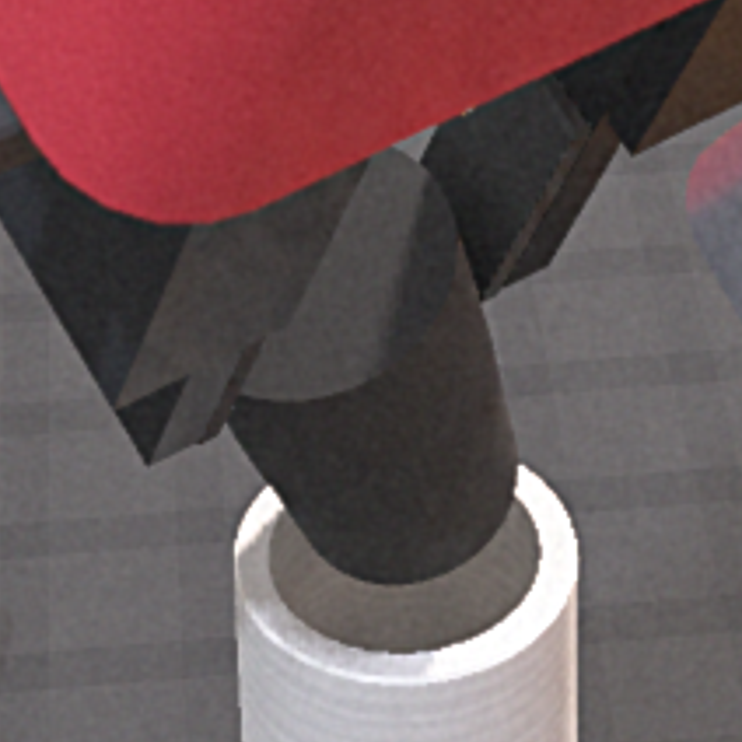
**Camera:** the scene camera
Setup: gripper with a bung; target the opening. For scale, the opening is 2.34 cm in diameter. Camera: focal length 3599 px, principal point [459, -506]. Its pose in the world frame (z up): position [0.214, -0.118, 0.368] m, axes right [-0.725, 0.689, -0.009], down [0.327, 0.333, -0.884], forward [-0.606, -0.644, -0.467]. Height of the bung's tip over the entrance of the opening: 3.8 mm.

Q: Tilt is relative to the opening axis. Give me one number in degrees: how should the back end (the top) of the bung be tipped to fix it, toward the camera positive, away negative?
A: -18.5°

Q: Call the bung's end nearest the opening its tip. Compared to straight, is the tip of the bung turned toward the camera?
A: No

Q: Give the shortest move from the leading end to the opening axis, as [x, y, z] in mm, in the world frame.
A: [3.4, 3.4, 0.0]

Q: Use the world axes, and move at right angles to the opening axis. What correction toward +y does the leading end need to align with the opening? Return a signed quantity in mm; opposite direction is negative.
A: 3.4

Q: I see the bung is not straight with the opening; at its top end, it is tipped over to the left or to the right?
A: It is tipped to the left.

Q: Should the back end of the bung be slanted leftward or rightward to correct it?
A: It should be slanted rightward.

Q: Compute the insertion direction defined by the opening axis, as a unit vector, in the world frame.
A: [0.00, 0.00, -1.00]

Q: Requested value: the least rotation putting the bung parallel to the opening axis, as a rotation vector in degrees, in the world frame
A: [5, -21, 0]

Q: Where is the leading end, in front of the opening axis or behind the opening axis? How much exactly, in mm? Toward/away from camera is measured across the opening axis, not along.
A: behind, 4.7 mm

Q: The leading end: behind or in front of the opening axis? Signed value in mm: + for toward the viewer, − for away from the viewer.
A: -4.7
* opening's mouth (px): [405, 550]
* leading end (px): [406, 477]
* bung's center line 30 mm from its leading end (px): [324, 297]
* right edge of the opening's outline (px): [542, 547]
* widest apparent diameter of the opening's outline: 274 px
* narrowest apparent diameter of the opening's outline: 198 px
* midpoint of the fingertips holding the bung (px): [313, 310]
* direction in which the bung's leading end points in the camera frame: [0.21, 0.67, 0.71]
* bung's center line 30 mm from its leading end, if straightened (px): [400, 199]
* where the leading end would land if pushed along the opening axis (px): [407, 510]
